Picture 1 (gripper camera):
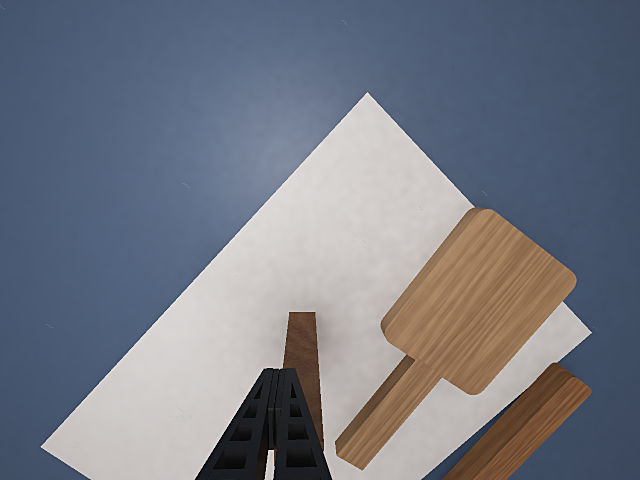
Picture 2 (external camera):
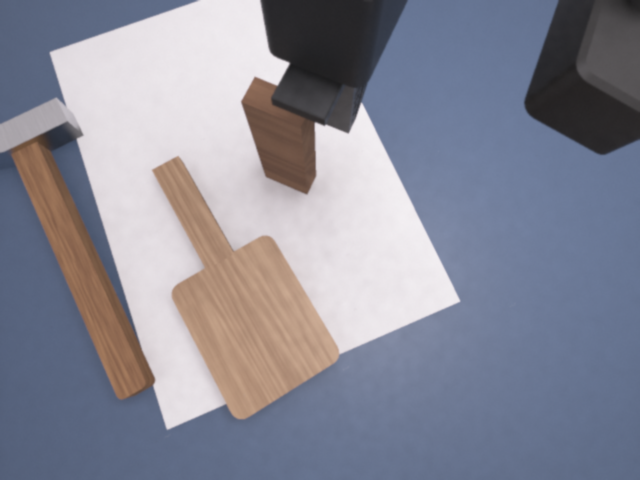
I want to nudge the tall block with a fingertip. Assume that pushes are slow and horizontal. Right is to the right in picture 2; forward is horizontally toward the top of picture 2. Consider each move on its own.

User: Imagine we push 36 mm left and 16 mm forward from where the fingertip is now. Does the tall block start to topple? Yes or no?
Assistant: Yes

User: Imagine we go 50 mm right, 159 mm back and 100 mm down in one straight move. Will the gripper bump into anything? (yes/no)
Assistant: no

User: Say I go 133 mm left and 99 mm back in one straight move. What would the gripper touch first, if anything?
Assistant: The tall block
